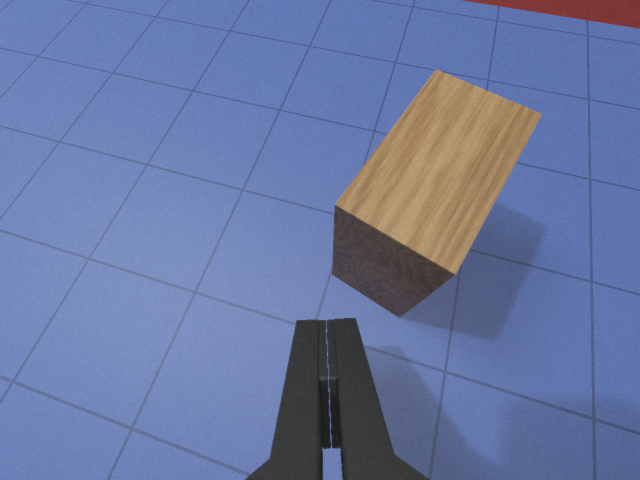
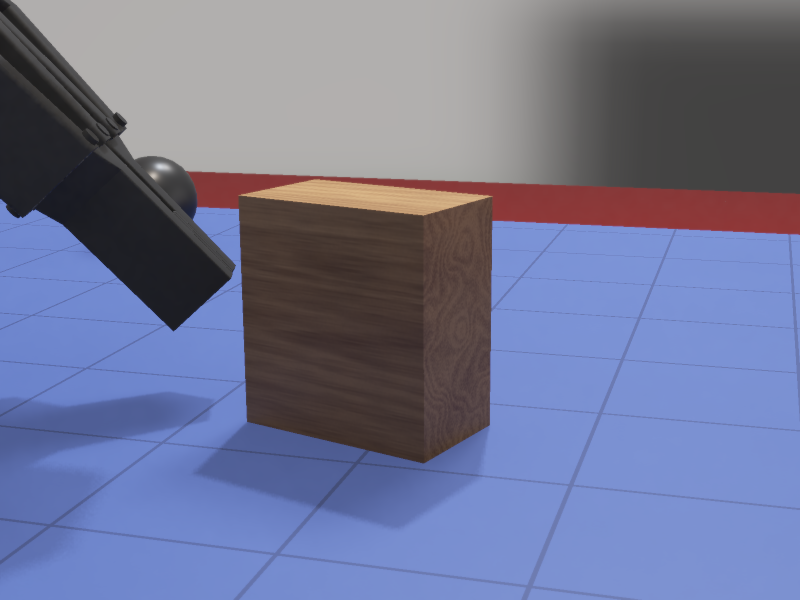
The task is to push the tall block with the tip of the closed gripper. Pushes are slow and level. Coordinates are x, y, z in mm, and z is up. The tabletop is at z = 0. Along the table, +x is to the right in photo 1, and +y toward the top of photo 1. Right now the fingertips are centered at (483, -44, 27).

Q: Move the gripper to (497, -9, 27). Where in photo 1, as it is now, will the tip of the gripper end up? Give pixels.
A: (366, 245)

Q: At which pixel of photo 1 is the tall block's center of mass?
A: (415, 211)

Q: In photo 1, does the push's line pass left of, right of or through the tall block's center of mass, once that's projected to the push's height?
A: Left of it

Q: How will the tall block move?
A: It slides, and turns clockwise by about 10° (seen from above).
